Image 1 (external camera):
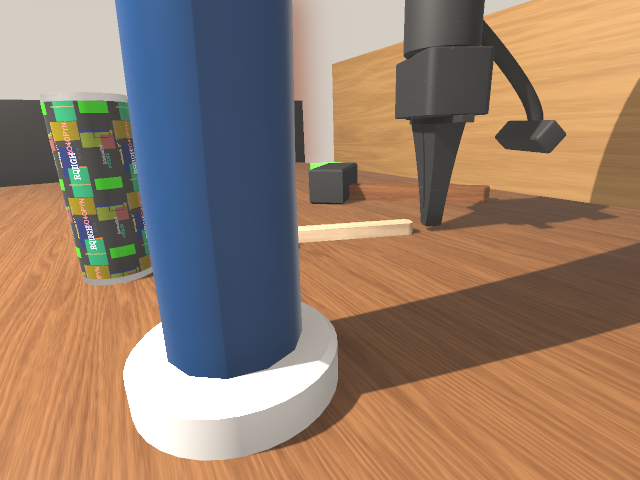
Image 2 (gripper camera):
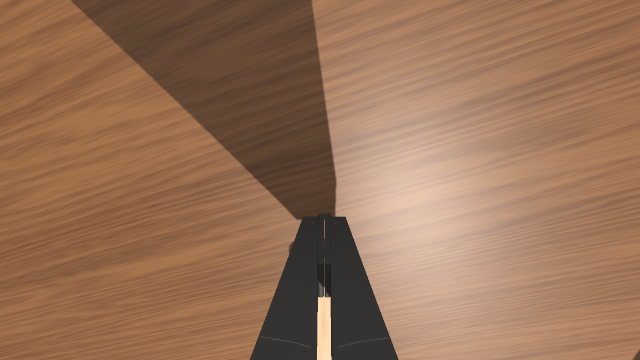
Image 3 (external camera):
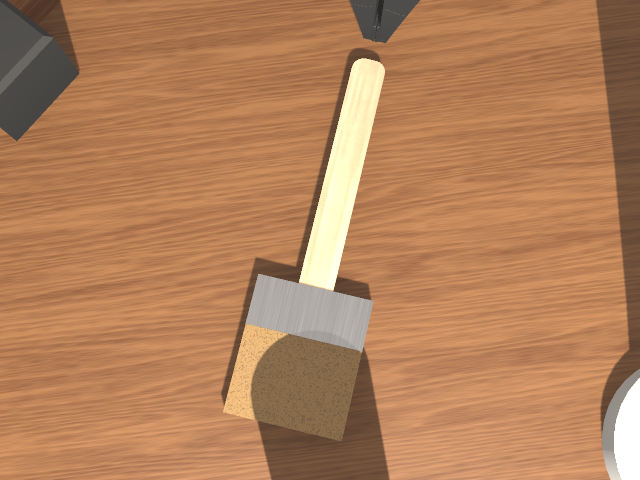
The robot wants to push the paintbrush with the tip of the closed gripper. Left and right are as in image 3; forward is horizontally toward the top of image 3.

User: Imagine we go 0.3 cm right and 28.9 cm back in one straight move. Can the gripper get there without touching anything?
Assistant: No
